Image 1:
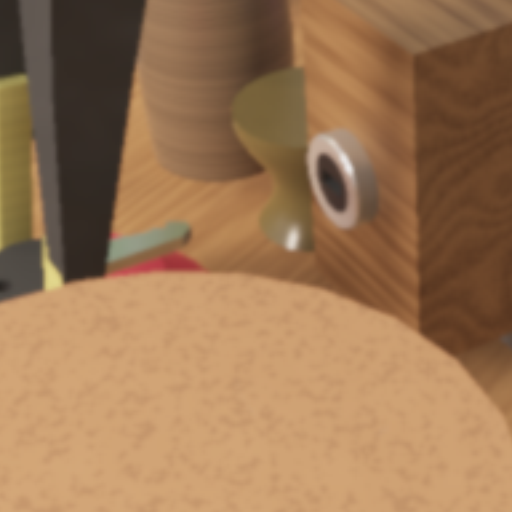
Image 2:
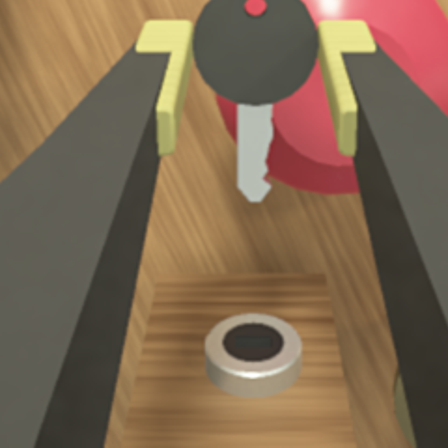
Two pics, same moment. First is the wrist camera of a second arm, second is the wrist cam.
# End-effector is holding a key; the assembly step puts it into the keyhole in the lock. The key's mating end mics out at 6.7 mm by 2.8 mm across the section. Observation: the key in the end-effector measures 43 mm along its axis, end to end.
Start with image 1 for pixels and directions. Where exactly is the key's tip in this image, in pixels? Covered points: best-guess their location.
(189, 229)

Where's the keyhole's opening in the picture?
(331, 182)

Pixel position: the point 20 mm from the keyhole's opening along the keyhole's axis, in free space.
(244, 213)

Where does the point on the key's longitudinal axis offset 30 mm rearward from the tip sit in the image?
(45, 279)

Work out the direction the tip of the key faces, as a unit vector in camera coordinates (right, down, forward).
[0.88, -0.27, 0.40]

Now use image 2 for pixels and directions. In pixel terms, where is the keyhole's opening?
(253, 341)

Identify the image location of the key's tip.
(255, 197)

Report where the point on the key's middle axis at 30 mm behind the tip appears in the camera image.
(255, 49)

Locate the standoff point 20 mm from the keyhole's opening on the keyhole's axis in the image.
(253, 251)

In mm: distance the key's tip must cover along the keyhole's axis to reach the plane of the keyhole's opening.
31.8 mm

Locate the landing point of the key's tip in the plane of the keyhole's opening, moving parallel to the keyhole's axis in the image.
(255, 343)

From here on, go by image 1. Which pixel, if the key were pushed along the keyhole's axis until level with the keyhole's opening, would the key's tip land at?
(330, 179)

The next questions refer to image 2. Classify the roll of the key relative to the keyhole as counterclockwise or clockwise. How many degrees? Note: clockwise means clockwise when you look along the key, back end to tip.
0°

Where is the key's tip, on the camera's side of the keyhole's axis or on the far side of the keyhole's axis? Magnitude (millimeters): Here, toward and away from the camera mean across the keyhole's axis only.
Camera's side, 0.6 mm

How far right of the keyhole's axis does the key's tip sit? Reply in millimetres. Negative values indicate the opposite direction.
+0.4
